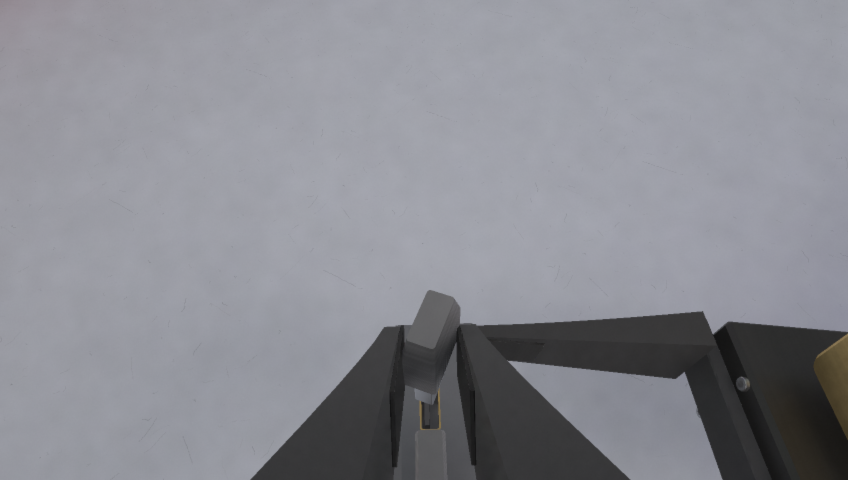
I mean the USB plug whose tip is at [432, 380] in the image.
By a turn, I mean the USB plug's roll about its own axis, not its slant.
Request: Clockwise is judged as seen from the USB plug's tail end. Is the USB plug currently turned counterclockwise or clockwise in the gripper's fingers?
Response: Clockwise
